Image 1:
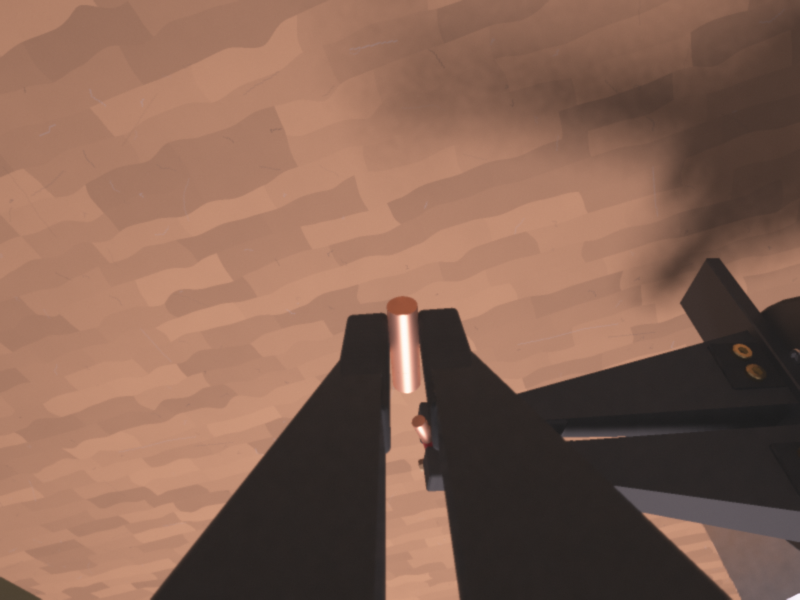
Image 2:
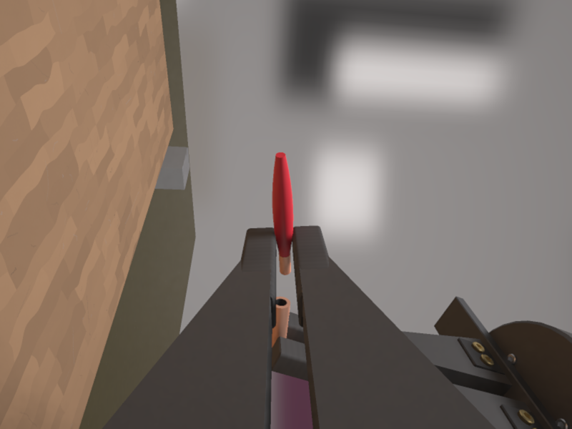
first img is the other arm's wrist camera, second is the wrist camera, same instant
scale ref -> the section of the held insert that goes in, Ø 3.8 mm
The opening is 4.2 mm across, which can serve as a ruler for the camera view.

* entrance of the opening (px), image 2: [281, 302]
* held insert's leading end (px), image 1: [418, 421]
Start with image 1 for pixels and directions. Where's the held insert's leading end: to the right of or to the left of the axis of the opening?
right
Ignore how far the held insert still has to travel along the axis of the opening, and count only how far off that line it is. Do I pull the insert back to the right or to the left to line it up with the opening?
left
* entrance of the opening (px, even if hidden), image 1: [406, 382]
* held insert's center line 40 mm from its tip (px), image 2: [281, 172]
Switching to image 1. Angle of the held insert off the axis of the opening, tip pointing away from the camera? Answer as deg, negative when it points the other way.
-8
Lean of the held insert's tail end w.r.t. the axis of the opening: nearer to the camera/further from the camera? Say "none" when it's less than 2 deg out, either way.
further
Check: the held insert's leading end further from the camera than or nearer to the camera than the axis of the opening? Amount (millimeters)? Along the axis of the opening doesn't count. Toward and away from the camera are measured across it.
further, 0.1 mm
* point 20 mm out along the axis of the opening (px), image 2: [286, 253]
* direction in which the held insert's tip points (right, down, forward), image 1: [-0.31, -0.65, -0.69]
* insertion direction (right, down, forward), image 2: [-0.10, 0.91, 0.41]
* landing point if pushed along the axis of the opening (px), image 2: [281, 306]
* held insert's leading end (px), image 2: [285, 271]
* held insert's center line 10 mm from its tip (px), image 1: [428, 439]
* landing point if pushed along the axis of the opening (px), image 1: [416, 381]
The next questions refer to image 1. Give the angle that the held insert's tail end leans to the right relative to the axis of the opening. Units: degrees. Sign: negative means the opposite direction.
16
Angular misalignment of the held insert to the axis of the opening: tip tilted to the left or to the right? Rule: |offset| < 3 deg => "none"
left
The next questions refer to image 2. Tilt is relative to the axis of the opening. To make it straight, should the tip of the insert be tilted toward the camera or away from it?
The tip should be tilted 17° toward the camera.
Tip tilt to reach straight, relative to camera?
17° toward the camera.
